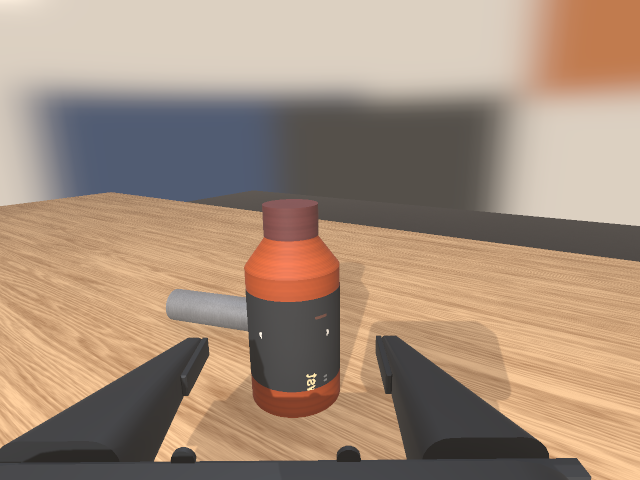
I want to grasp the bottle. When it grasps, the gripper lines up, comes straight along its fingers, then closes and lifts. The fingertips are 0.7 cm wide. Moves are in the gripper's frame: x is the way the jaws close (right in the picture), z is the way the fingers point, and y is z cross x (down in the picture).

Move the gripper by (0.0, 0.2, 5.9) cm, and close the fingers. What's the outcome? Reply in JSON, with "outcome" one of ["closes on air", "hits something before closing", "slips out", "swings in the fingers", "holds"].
{"outcome": "holds"}

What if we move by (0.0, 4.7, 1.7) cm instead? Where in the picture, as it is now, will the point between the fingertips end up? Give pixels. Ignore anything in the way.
(298, 420)

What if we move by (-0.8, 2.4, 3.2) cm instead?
(282, 356)

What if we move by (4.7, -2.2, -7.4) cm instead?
(509, 435)

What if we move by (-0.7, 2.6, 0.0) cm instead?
(275, 403)

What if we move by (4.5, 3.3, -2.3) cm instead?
(421, 463)

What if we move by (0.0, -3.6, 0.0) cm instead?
(288, 252)

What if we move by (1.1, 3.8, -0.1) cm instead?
(322, 431)
